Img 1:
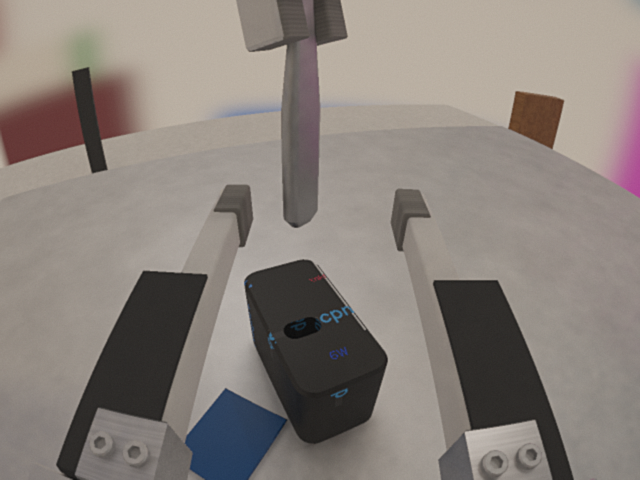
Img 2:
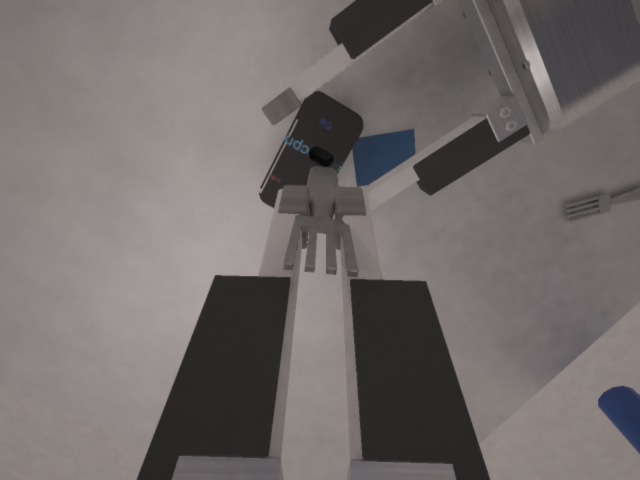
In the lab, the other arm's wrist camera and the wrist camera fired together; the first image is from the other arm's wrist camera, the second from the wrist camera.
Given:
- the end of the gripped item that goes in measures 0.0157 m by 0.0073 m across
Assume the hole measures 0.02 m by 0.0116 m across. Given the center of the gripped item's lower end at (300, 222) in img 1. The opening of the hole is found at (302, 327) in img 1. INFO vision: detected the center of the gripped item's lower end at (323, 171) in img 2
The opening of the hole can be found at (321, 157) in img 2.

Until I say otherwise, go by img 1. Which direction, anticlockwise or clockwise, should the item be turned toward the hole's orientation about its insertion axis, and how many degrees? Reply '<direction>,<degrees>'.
clockwise,22.5
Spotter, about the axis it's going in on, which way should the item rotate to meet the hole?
Clockwise
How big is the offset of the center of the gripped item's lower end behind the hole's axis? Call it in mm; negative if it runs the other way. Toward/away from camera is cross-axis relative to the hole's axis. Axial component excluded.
-1.9
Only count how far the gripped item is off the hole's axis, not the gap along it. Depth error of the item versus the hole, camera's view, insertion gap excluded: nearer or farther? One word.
nearer
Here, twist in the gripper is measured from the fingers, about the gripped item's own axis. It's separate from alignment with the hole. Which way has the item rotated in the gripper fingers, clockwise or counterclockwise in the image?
Clockwise
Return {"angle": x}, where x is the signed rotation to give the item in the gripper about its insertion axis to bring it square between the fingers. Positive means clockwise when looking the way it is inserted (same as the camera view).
{"angle": -5.2}
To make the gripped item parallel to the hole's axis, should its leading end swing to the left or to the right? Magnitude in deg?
0.0°
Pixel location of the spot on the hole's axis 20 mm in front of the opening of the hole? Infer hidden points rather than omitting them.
(302, 299)
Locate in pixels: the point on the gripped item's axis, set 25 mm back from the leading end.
(300, 162)
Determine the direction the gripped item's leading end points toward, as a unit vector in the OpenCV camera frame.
[-0.03, 0.83, 0.56]
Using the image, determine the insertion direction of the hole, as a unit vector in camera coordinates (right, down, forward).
[-0.03, 0.83, 0.56]
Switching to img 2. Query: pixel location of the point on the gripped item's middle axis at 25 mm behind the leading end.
(323, 181)
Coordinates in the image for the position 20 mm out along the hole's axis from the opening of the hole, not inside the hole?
(321, 161)
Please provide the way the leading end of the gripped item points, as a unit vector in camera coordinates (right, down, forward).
[0.01, -0.38, 0.93]
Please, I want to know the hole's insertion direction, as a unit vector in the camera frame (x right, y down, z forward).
[0.01, -0.38, 0.93]
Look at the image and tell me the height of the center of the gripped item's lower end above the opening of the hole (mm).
63.0
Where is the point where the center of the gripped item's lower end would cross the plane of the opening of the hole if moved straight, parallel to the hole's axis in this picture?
(323, 155)
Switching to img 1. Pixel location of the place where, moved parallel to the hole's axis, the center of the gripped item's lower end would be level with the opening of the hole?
(301, 330)
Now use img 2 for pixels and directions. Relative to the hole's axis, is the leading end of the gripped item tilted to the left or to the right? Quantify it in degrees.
0.0°
